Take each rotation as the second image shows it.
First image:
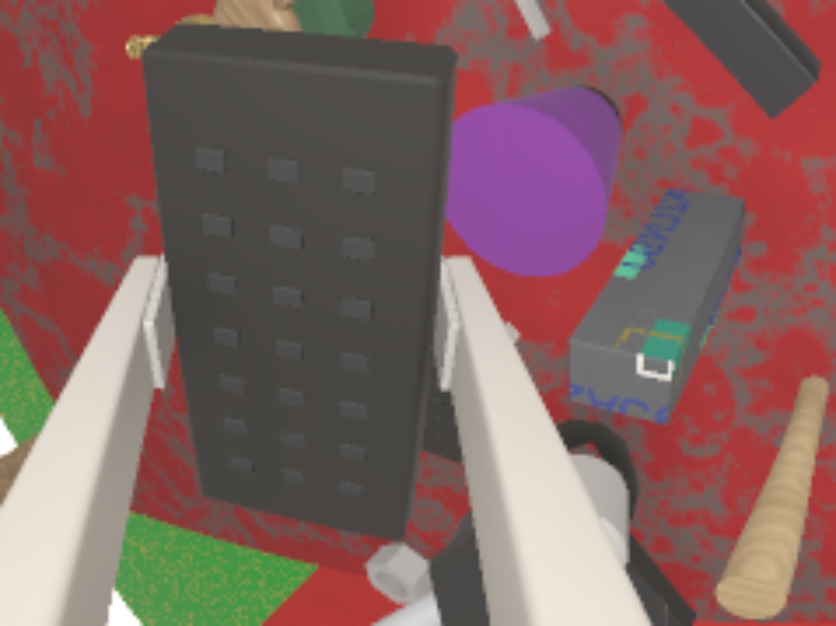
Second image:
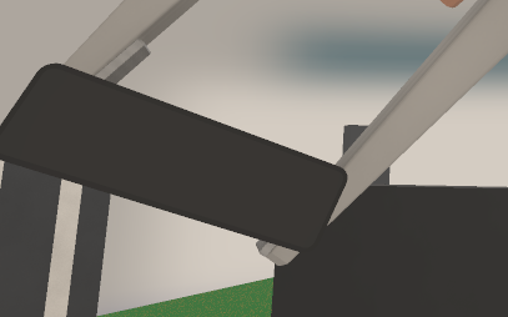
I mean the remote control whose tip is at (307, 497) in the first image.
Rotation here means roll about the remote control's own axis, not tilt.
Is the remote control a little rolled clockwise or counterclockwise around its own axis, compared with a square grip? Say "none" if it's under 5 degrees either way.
counterclockwise
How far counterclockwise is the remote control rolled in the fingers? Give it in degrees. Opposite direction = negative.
+17
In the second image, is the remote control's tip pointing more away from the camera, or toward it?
toward
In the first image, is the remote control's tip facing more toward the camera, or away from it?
away
